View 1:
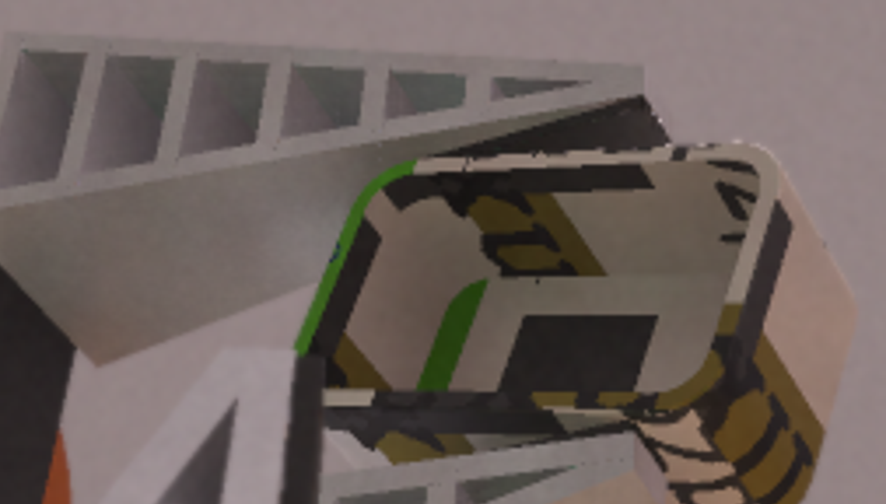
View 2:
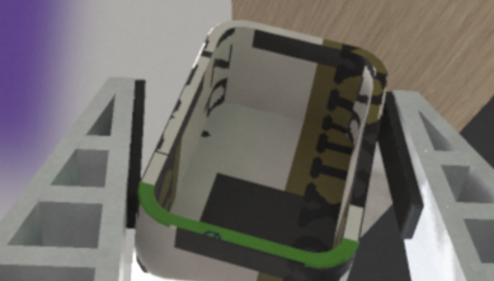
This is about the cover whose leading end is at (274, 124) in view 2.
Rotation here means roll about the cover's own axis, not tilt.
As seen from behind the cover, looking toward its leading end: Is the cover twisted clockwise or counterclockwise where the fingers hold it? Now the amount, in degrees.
Counterclockwise, 16°
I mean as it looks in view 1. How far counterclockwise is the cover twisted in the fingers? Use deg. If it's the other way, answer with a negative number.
-16
